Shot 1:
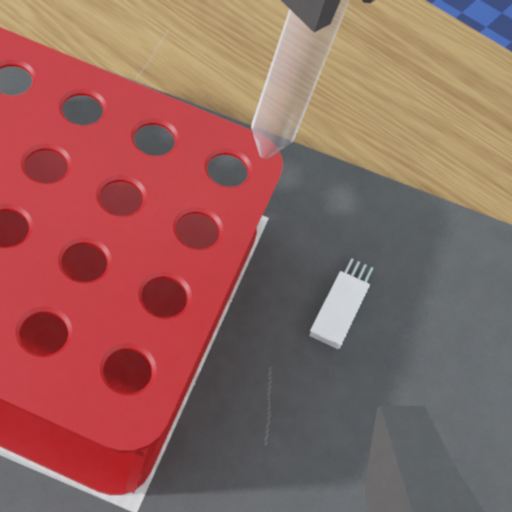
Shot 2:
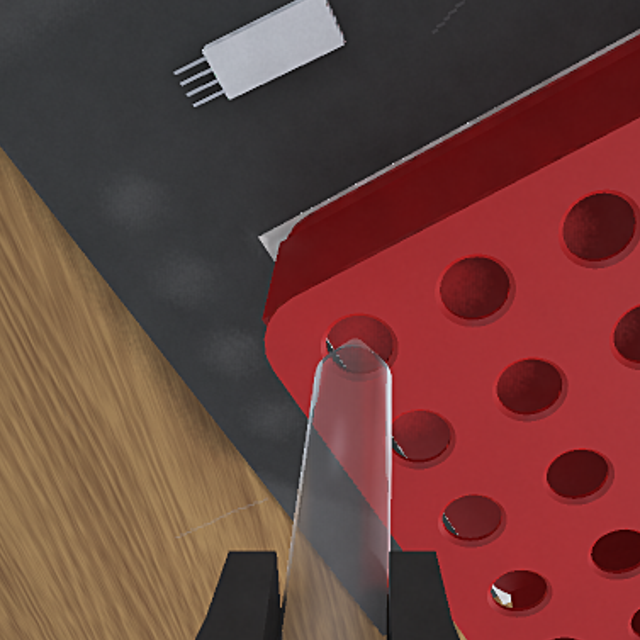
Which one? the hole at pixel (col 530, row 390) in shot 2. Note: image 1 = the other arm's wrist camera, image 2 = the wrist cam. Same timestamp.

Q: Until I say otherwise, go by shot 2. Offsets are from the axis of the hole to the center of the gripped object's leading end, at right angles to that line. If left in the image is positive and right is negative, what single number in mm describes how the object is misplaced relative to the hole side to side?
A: +31.8 mm
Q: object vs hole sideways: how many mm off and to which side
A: 31.8 mm, left
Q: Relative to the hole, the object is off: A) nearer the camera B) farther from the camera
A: A
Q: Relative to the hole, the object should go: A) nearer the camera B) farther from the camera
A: B
